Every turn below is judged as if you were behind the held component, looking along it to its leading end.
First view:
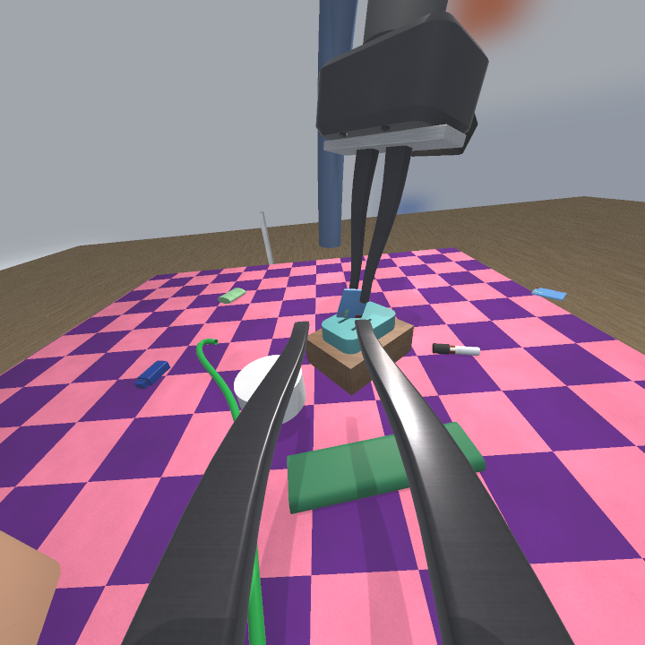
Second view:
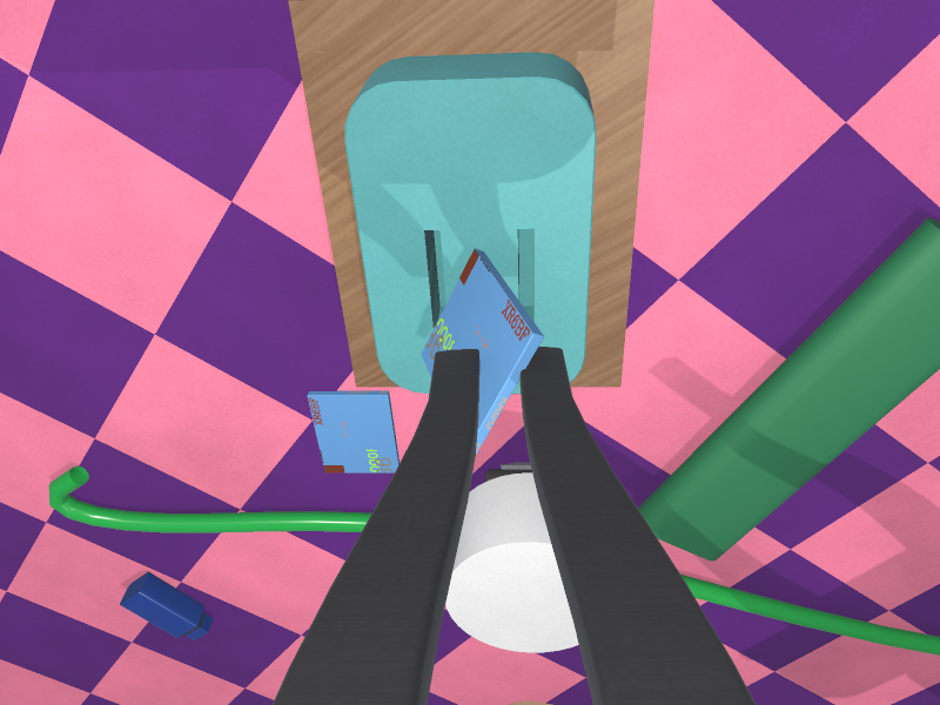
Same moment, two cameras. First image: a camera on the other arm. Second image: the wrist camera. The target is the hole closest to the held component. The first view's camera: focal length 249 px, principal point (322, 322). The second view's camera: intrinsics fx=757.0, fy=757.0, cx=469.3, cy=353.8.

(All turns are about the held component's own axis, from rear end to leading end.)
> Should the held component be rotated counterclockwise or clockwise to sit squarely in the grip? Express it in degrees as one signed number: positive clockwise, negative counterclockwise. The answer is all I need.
-30

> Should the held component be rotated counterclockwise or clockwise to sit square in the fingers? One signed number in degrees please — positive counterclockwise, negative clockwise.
30
